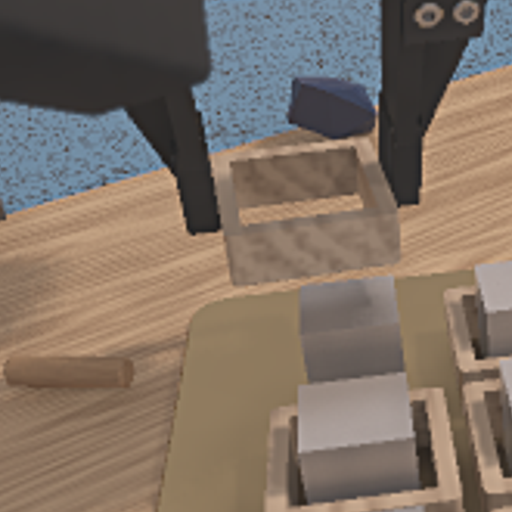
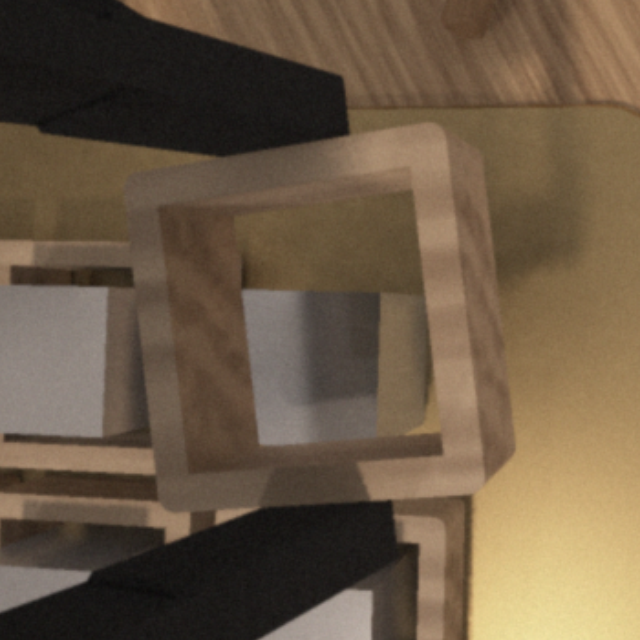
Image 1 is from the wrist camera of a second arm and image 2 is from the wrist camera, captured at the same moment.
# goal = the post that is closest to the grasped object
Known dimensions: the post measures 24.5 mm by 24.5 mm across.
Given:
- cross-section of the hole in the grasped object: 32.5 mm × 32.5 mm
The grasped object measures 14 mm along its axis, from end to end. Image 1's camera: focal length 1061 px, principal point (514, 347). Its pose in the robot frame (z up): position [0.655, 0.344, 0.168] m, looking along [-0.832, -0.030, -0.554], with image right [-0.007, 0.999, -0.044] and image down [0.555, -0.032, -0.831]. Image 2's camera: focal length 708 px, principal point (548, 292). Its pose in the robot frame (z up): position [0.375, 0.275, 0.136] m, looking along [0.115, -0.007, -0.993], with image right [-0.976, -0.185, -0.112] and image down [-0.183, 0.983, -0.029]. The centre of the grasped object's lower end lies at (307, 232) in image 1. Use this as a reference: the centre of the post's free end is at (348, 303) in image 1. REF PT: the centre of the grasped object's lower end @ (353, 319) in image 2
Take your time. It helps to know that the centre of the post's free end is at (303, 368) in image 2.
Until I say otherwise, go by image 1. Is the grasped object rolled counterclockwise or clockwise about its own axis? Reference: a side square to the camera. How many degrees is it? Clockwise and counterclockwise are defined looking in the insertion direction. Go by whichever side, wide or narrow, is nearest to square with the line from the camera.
4° counterclockwise

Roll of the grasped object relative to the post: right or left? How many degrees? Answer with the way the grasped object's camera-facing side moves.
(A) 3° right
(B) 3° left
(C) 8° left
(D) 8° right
D

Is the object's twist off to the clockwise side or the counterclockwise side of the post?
counterclockwise

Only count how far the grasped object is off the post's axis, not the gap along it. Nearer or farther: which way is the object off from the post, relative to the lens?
Farther

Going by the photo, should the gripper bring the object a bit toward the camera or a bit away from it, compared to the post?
A bit toward the camera, 14.2 mm.

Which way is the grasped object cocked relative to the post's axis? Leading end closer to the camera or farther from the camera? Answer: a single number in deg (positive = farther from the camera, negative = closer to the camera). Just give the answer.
5

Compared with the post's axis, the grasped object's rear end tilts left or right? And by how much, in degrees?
2° right
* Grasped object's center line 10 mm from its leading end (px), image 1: (303, 198)
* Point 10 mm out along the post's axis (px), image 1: (343, 269)
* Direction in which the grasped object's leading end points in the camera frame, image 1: [-0.02, 0.79, 0.61]
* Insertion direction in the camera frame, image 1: [0.04, 0.83, 0.55]
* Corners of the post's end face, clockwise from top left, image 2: (232, 289), (380, 292), (376, 449), (227, 443)
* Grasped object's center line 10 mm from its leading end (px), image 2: (314, 323)
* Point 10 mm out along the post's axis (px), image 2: (271, 373)
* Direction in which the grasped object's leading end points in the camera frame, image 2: [0.19, -0.02, 0.98]
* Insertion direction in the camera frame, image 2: [0.11, 0.03, 0.99]
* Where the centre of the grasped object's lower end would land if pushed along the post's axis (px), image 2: (388, 318)
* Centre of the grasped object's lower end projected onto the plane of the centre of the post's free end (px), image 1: (315, 281)

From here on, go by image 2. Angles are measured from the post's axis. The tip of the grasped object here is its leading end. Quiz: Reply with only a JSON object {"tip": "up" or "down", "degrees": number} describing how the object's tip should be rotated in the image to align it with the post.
{"tip": "down", "degrees": 2}

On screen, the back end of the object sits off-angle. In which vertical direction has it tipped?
Down
